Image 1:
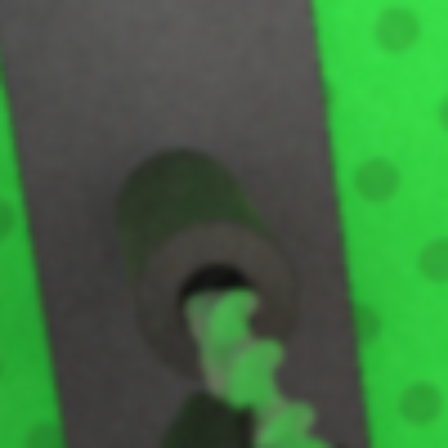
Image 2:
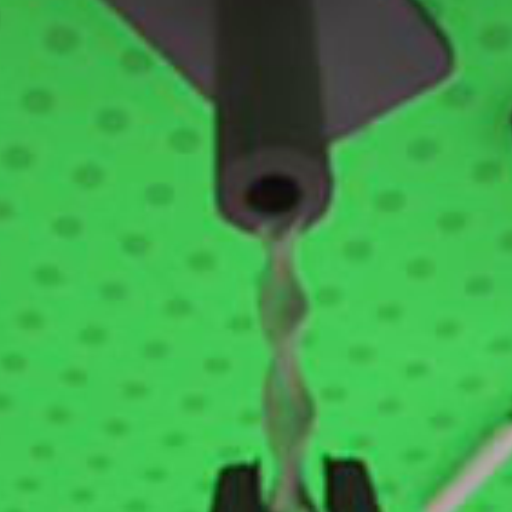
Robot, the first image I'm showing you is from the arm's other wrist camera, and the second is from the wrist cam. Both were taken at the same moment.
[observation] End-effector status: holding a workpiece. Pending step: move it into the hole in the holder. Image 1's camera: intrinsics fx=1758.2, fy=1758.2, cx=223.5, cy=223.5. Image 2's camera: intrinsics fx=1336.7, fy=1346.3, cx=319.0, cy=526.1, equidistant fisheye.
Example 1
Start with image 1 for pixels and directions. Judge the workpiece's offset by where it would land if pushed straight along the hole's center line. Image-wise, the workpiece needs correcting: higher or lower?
Lower
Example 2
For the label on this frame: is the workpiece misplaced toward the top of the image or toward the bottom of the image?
Top
